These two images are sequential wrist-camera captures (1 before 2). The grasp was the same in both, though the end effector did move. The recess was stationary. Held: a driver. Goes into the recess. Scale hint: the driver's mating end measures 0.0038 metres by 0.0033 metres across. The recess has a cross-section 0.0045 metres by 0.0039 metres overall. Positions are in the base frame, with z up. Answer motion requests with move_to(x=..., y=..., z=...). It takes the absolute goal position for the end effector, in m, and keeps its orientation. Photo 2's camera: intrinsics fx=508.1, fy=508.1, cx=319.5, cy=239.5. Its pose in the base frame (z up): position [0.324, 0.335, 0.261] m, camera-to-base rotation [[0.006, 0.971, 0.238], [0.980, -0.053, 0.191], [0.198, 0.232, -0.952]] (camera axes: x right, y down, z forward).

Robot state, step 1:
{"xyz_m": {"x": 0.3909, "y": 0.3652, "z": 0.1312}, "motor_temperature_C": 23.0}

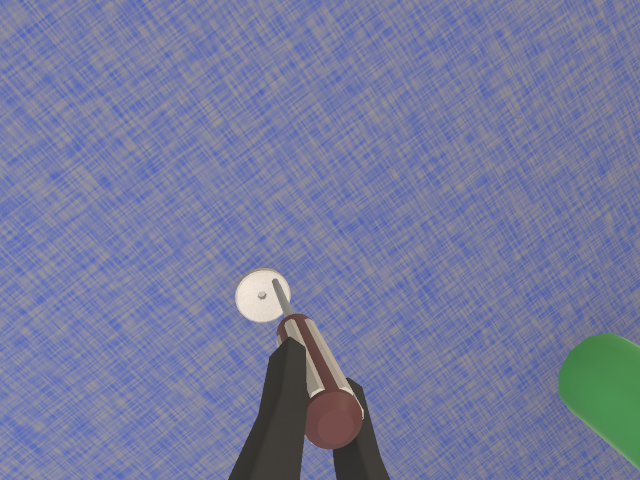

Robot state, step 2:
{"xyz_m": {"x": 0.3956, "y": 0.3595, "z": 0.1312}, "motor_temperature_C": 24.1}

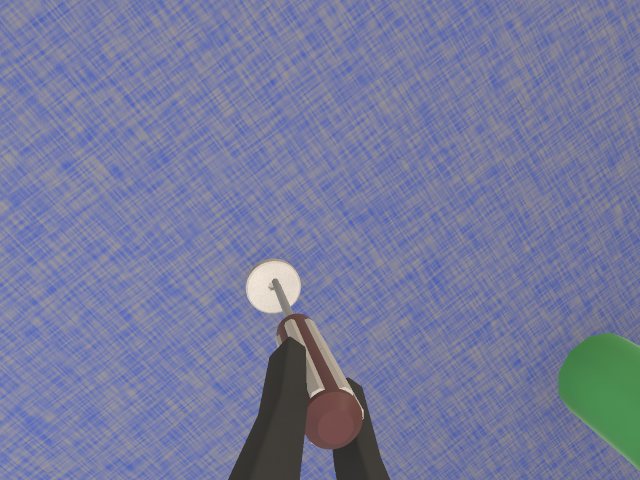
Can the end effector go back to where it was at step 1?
move_to(x=0.3909, y=0.3652, z=0.1312)
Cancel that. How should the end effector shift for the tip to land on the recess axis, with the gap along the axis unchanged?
move_to(x=0.3988, y=0.3583, z=0.1312)
